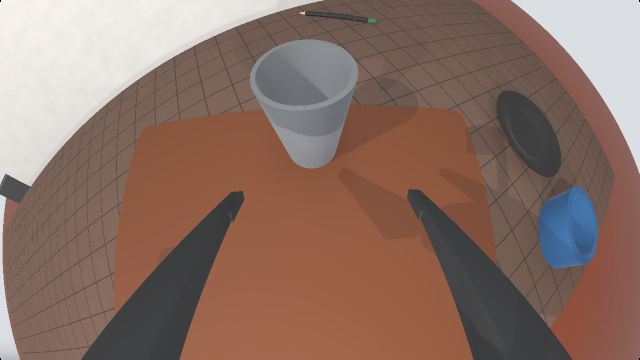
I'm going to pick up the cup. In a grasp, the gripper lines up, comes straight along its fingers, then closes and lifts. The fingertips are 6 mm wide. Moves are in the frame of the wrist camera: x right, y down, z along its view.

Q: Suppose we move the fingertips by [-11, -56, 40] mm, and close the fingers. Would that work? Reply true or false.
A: true

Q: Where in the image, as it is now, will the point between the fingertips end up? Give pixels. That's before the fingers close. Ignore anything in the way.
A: [309, 115]

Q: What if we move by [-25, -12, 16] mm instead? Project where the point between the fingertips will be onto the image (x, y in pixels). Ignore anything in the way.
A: [284, 172]

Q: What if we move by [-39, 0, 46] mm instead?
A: [272, 190]

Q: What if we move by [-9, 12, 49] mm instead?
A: [312, 205]

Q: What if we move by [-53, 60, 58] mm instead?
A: [262, 259]

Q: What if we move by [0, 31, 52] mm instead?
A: [323, 230]

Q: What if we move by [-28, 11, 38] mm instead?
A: [285, 206]
